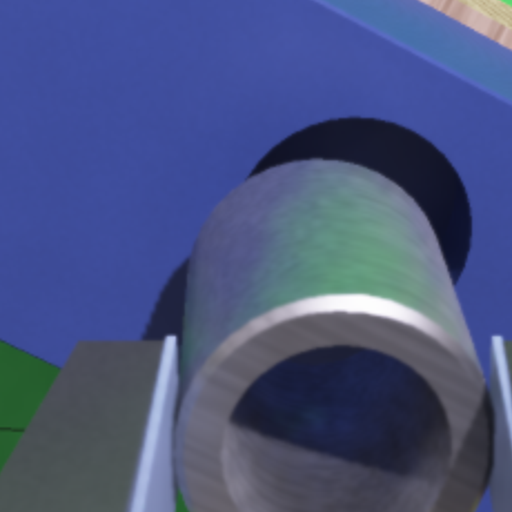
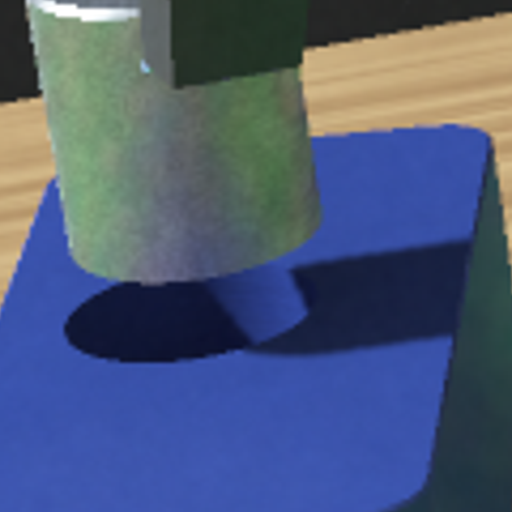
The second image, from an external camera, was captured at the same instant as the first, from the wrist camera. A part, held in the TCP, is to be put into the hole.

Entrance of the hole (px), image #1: (352, 232)
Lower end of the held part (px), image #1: (315, 280)
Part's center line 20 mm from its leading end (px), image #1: (328, 378)
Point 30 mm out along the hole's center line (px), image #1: (380, 365)
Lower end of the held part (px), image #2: (196, 232)
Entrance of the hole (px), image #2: (191, 311)
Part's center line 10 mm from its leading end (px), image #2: (183, 150)
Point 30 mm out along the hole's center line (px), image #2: (149, 65)
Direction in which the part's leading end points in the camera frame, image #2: [0.08, 0.91, 0.40]
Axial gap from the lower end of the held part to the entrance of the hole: 11.2 mm
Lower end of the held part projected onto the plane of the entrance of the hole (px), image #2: (212, 323)
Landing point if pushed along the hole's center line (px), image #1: (309, 237)

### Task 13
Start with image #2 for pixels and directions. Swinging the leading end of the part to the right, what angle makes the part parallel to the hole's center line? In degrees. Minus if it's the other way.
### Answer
0

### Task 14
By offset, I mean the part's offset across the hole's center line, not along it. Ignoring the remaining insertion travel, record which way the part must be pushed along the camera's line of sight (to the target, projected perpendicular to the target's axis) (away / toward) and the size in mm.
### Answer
Away, 4.7 mm

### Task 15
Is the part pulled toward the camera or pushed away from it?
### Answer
pulled

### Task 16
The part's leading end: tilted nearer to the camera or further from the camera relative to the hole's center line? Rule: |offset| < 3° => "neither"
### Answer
neither

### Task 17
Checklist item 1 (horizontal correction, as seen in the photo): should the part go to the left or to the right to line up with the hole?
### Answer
Left
